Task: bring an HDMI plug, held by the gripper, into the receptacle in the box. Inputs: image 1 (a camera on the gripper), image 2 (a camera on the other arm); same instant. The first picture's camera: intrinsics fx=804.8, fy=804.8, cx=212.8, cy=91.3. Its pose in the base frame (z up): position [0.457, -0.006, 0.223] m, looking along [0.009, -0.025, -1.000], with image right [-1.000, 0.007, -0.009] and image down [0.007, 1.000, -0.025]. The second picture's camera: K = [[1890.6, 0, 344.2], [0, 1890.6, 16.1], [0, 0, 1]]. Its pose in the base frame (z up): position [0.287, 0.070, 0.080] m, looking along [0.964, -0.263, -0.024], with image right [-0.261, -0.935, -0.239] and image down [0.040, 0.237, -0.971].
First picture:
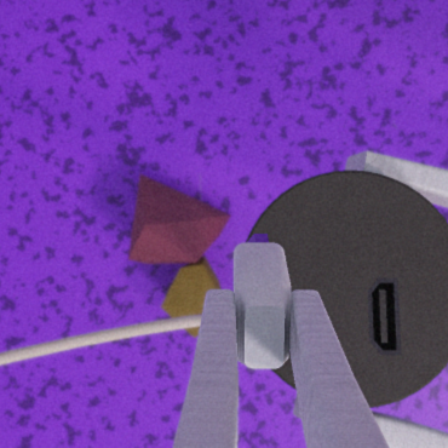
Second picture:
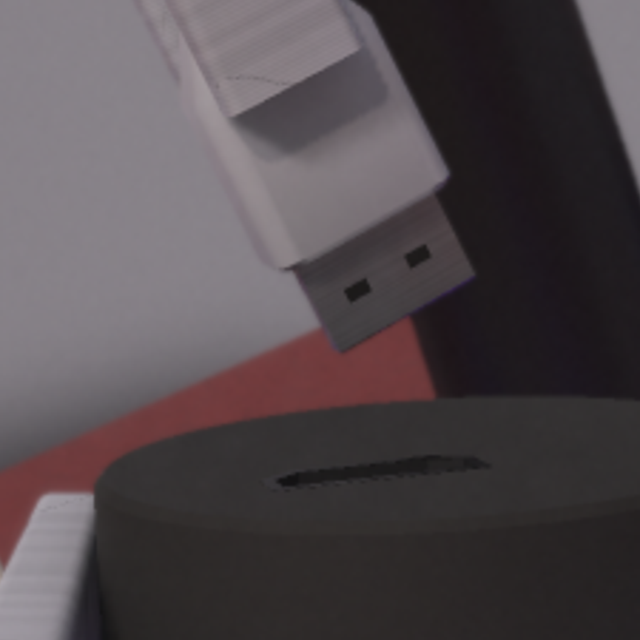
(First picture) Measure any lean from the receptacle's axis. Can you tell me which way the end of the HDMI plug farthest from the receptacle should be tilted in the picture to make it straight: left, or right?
Left
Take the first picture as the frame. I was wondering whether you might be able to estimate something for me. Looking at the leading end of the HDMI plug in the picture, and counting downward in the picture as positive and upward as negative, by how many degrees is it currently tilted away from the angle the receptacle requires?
-24.4°
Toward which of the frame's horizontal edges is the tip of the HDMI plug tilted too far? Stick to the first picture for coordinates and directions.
Toward the top edge
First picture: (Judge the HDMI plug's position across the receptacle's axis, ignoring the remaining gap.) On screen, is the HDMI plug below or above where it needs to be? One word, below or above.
above
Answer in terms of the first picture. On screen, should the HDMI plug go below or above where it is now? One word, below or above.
below
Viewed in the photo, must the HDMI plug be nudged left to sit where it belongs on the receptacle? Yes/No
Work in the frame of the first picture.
No
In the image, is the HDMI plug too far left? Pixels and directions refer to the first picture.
Yes
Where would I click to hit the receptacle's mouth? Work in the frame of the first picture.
x=383, y=316
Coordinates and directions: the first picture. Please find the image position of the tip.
x=256, y=263
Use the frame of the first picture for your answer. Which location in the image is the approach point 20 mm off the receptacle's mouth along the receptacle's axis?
x=401, y=321
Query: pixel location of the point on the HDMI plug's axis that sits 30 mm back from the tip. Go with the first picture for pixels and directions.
x=264, y=333
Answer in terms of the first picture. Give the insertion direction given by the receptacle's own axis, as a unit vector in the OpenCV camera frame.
[0.04, 0.22, 0.98]
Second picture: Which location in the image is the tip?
x=402, y=312
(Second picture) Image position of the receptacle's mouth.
x=372, y=471
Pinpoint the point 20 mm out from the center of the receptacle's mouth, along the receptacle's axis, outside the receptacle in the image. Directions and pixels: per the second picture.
x=355, y=196
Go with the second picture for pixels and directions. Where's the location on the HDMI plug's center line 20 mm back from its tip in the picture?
x=301, y=114
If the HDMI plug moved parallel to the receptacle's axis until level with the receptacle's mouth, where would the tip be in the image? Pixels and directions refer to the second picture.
x=408, y=405
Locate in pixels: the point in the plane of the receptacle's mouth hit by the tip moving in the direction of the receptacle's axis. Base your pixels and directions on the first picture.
x=255, y=264
